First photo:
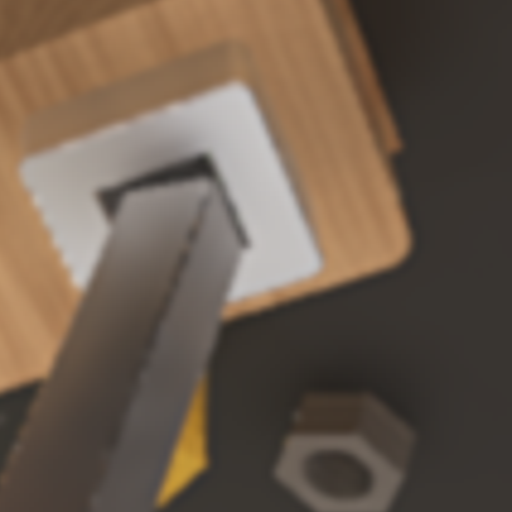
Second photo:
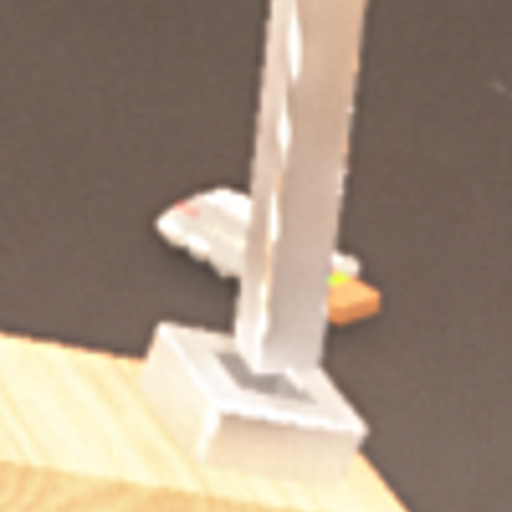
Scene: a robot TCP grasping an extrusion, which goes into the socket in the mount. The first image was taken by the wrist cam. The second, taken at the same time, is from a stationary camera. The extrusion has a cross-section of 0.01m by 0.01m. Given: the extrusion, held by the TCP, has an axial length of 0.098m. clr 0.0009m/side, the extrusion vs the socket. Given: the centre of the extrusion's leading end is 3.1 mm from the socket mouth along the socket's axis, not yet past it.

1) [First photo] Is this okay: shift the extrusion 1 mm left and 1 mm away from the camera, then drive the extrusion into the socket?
Not yet. Swing the extrusion's back end 15° right and 4° towards the camera, pivoting on its tip. Then make that move, and push it straight in.
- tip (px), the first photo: [184, 224]
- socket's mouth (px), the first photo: [173, 219]
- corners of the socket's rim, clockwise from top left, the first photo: [98, 194], [207, 155], [247, 244], [140, 280]
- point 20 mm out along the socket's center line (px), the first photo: [179, 332]
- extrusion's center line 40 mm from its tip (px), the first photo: [78, 496]
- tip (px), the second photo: [276, 356]
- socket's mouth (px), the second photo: [262, 376]
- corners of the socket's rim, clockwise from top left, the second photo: [212, 350], [283, 363], [313, 402], [241, 388]
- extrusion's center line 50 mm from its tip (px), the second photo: [315, 28]
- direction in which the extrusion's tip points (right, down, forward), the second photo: [-0.08, 0.90, 0.44]
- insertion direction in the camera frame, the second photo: [-0.34, 0.87, 0.35]
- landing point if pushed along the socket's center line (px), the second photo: [269, 374]
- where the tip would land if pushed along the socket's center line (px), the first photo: [183, 208]
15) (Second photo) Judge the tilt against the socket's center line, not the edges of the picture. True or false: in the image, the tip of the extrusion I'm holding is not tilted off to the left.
True
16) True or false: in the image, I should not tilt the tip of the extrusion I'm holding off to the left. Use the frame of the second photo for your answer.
False
